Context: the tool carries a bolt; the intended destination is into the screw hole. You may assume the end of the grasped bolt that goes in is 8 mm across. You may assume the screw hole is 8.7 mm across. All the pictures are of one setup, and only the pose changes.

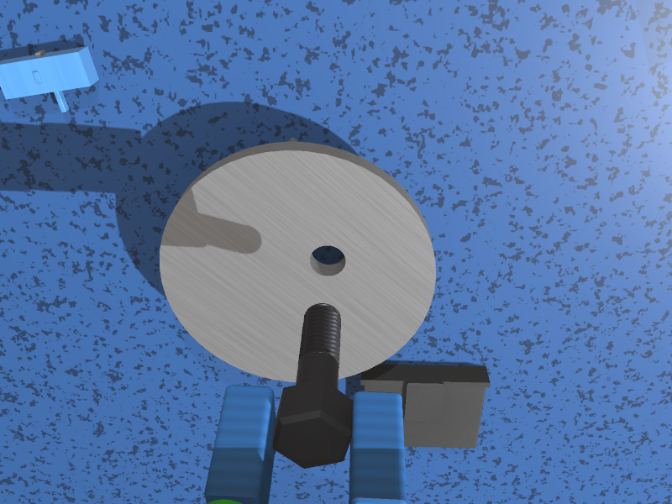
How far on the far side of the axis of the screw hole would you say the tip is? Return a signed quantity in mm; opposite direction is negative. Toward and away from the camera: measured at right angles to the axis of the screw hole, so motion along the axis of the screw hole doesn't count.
0
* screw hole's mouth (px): [327, 261]
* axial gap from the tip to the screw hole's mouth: 22 mm

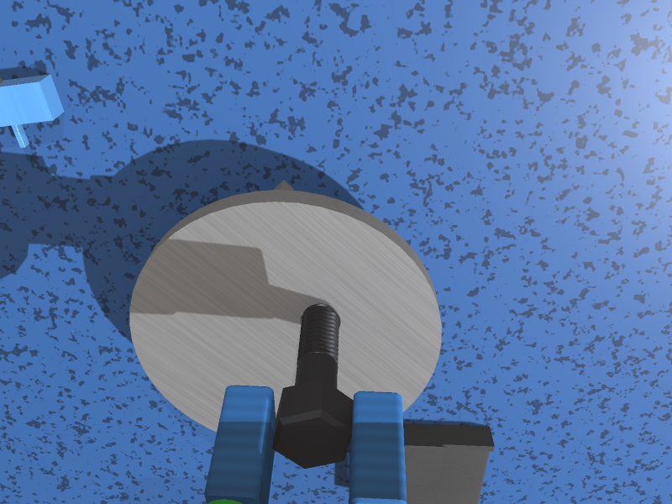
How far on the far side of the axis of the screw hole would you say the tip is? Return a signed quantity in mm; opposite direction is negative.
-2
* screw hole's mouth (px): [320, 321]
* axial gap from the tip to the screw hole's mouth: 1 mm

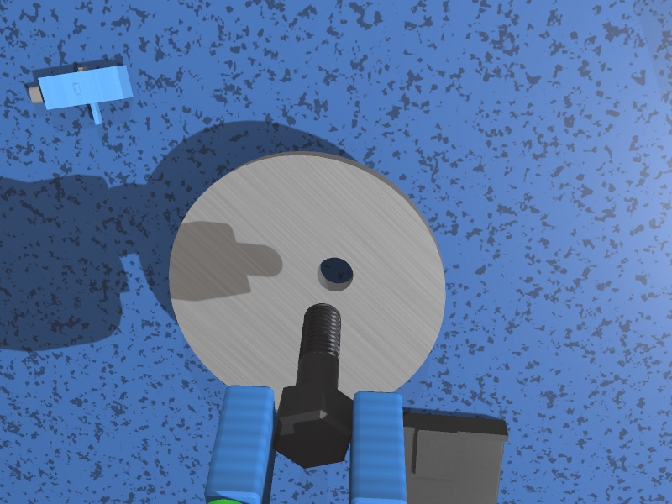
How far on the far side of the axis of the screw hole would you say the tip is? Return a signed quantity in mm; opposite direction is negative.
2
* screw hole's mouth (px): [335, 274]
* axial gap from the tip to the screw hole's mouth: 19 mm

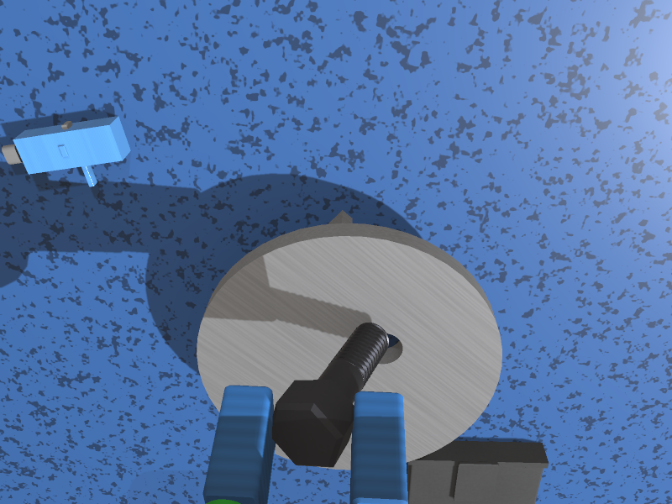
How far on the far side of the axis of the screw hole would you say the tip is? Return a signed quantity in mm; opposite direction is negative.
-5
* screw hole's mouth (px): [382, 348]
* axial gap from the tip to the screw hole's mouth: 3 mm

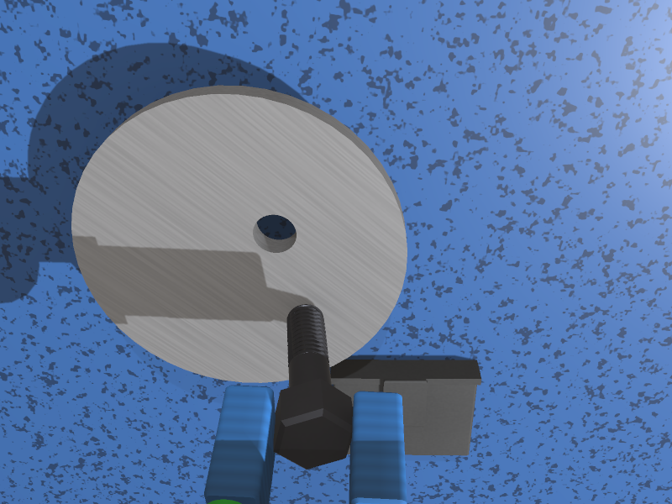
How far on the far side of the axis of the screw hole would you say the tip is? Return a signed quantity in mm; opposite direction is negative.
18
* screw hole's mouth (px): [274, 234]
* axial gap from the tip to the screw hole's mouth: 2 mm

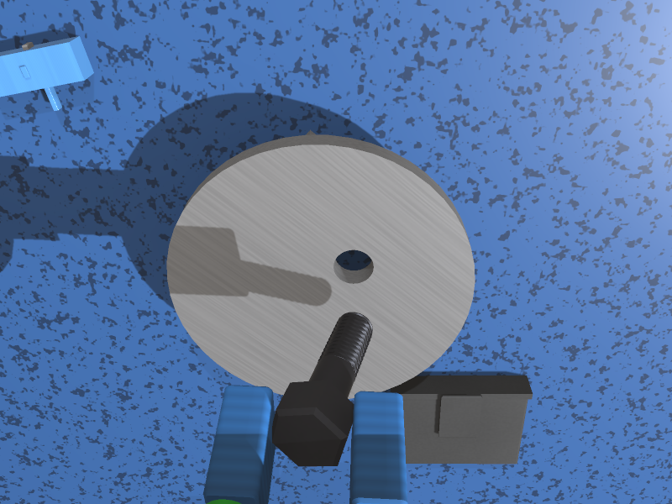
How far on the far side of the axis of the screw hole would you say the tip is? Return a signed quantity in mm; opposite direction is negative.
9
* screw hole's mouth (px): [353, 267]
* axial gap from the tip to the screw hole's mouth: 10 mm

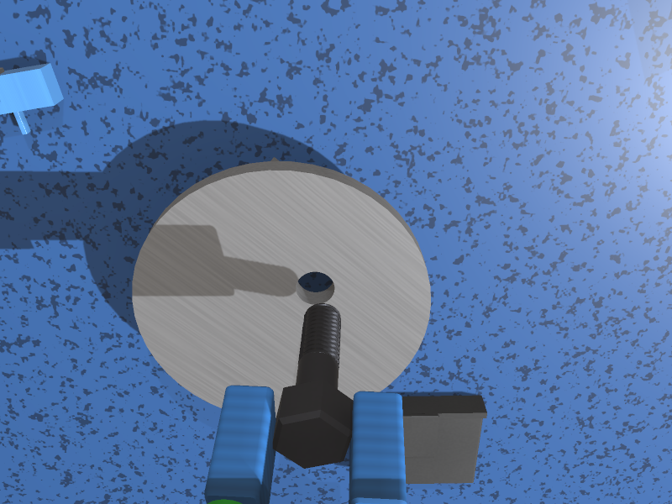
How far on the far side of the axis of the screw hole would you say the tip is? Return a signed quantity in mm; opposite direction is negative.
1
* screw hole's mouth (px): [315, 288]
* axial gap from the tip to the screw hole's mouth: 10 mm

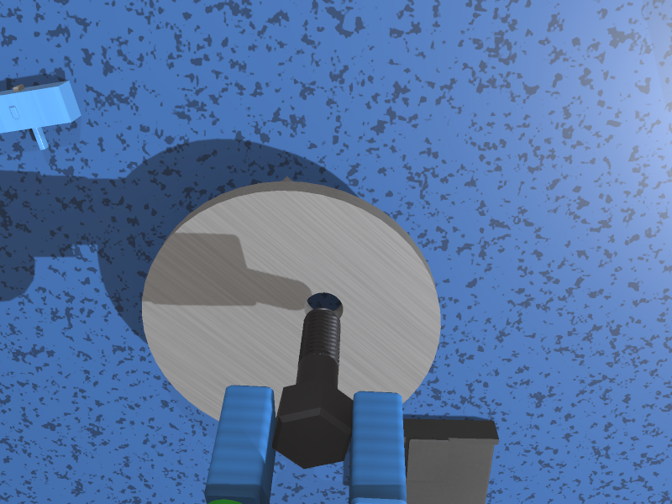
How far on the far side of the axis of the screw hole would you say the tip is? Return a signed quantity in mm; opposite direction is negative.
-2
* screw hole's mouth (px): [323, 309]
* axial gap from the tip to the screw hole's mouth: 7 mm
